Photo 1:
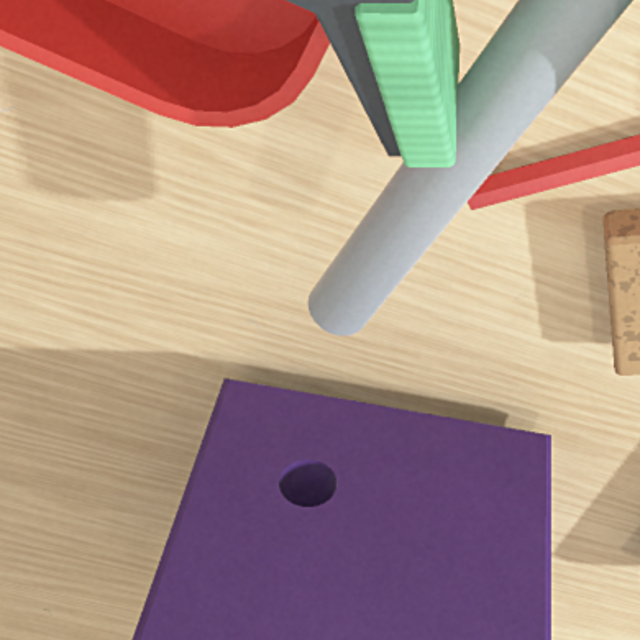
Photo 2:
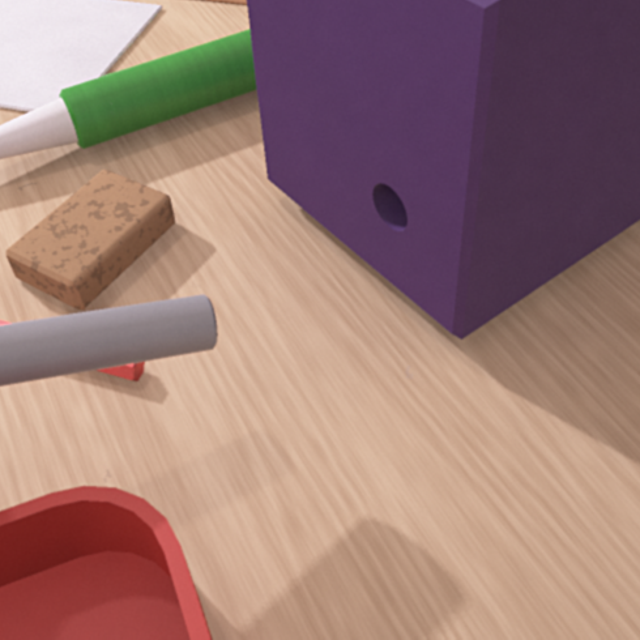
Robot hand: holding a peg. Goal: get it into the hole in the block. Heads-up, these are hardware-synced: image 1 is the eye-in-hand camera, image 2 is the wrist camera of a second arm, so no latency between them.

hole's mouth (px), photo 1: (308,482)
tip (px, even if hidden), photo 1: (337,309)
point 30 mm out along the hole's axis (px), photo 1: (330,365)
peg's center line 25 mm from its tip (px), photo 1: (404,221)
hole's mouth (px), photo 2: (389,207)
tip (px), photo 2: (210,321)
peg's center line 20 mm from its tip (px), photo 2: (91,340)
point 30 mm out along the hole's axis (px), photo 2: (257,283)
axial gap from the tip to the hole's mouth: 40 mm
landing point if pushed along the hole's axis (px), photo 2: (391,217)
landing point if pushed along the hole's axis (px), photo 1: (307,472)
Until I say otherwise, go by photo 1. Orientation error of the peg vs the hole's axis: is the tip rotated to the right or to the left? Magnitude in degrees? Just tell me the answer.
15° left
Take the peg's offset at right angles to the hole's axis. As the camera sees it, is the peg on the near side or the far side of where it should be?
the far side
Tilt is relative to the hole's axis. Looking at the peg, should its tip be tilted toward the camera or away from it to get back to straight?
toward
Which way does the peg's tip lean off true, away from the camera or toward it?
Away
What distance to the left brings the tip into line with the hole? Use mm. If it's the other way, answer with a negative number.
-1
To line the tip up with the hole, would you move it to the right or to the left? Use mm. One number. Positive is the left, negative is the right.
-1
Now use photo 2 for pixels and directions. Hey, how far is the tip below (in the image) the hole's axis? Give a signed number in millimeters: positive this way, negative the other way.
2
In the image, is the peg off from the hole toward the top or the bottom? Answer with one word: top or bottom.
bottom
